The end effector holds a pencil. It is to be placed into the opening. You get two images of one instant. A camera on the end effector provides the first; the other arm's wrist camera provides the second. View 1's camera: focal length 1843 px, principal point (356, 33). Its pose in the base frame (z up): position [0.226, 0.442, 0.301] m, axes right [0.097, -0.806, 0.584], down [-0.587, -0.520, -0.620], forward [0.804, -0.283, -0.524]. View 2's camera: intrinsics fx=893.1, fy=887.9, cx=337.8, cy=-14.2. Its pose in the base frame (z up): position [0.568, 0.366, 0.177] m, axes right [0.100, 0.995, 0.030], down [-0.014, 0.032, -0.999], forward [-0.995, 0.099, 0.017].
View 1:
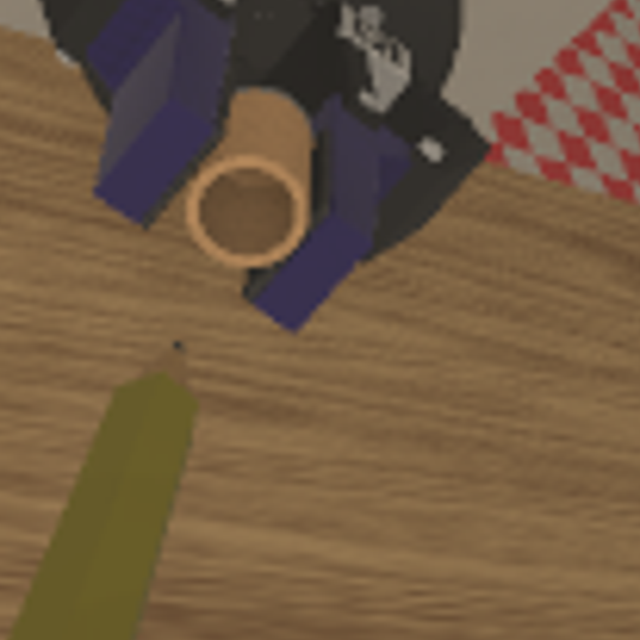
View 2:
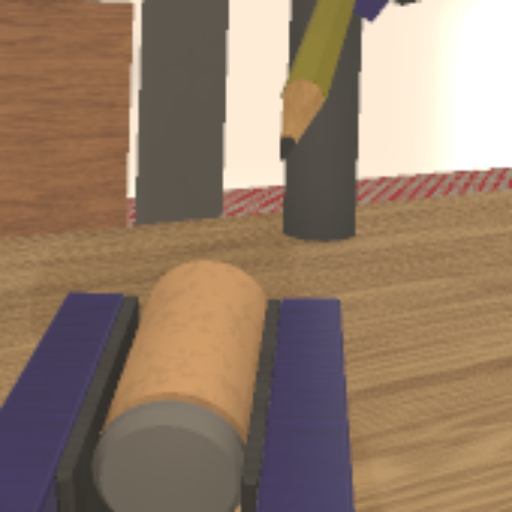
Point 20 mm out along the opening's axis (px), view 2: (226, 241)
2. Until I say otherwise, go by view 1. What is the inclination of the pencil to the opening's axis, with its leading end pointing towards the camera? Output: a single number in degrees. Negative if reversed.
-10
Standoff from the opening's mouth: 50 mm
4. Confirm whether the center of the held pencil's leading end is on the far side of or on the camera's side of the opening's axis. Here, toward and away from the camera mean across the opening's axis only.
Camera's side
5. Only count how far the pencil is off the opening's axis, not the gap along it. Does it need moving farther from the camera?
Yes.
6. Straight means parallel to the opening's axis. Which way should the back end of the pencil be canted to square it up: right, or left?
It should be canted right.
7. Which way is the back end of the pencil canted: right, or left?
It's canted left.
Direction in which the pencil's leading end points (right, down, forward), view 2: [-0.14, 0.39, -0.91]
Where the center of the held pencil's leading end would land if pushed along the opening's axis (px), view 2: (257, 313)
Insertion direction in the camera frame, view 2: [-0.01, 0.27, -0.96]
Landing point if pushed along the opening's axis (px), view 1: (210, 182)
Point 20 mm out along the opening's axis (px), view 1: (238, 271)
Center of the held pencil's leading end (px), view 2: (282, 159)
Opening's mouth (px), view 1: (247, 212)
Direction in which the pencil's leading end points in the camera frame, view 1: [0.02, -0.15, 0.99]
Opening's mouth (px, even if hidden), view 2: (208, 314)
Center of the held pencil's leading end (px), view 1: (179, 345)
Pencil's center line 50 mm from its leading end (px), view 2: (320, 47)
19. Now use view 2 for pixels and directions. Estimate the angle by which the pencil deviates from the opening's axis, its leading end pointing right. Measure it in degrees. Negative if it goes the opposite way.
-6
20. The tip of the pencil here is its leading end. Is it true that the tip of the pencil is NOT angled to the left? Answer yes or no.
no
